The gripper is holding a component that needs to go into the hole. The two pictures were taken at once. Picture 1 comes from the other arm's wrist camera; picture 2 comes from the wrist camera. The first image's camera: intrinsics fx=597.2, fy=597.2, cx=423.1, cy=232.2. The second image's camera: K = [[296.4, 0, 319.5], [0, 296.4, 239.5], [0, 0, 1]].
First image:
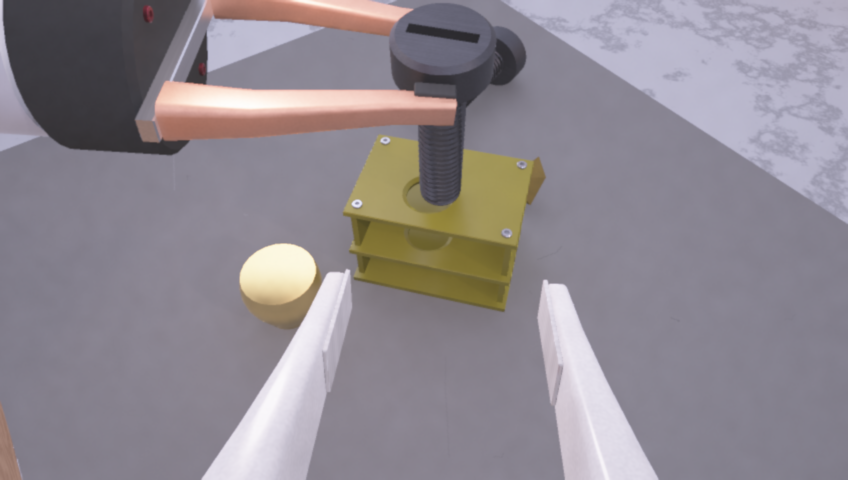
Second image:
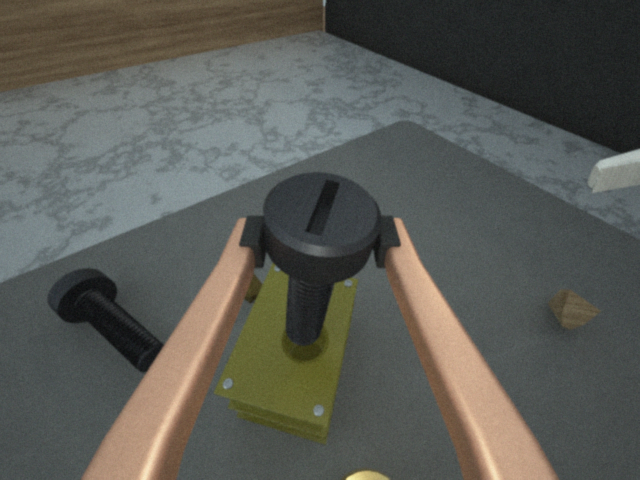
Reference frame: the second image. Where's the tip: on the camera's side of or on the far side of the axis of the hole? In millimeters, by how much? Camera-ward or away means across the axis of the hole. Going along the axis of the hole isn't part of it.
Far side, 5.7 mm
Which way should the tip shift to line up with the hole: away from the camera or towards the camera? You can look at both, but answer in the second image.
Towards
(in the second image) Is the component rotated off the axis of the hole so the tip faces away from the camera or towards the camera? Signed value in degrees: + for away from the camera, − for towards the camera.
1
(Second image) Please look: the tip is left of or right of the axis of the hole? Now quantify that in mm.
Left, 0.5 mm
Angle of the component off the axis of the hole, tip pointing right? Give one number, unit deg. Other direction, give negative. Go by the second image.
-6
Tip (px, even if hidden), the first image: [440, 190]
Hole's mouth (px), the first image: [428, 193]
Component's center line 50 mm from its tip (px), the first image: [441, 116]
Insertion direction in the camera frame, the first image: [0.01, 0.63, 0.77]
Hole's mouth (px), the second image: [305, 339]
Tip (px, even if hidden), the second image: [303, 328]
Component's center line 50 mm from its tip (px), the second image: [311, 278]
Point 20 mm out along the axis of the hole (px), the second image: [303, 322]
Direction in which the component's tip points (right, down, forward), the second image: [-0.11, 0.65, 0.75]
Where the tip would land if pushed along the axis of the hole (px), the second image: [303, 329]
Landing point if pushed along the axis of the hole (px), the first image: [440, 192]
